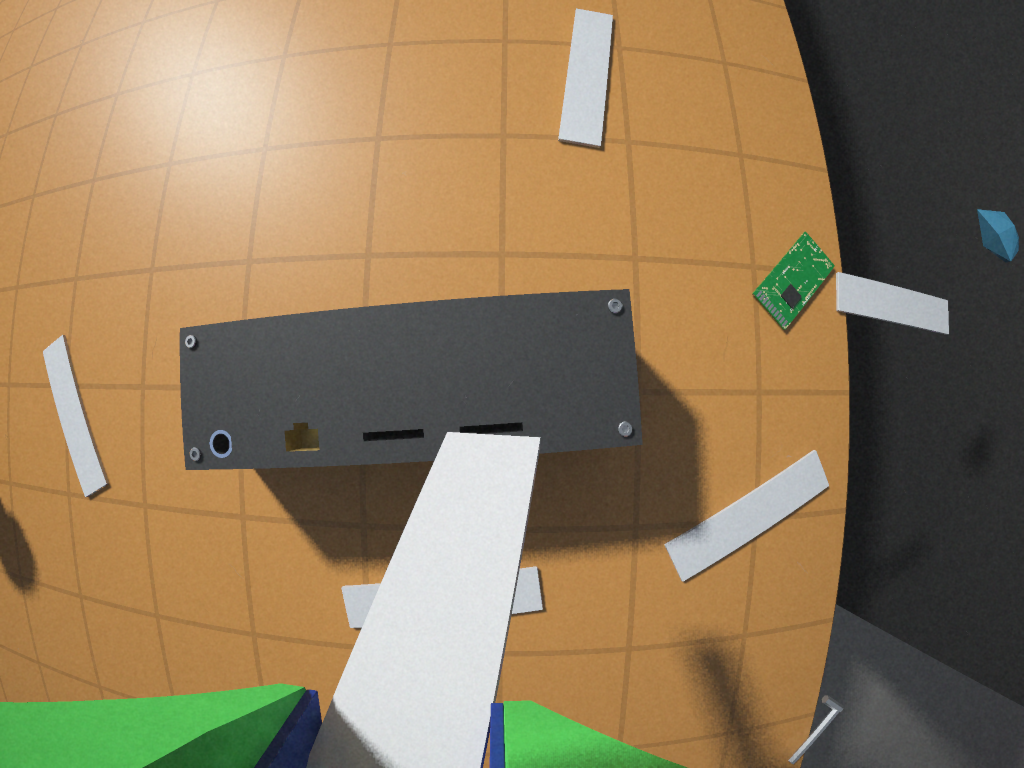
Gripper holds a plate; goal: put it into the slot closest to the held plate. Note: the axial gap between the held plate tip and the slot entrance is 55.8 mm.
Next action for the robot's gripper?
Tilt the plate's back end 9 degrees to the right and 30 degrees toward the top of the picture, pivoting on its leading end. Turn it 5 degrees anticlockwise, as seen from its back end. Move the plate 1.2 mm to the left. Then guide it straight in.
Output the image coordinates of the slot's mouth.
x=491, y=428
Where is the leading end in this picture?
x=493, y=438
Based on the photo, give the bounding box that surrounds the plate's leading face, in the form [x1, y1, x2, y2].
[447, 431, 540, 446]
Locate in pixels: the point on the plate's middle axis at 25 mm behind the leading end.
x=468, y=520
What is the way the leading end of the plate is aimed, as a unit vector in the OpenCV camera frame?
[0.14, -0.45, 0.88]
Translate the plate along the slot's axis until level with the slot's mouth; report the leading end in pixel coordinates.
x=495, y=428
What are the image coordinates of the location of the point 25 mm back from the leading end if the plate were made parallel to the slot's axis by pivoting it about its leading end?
x=492, y=448
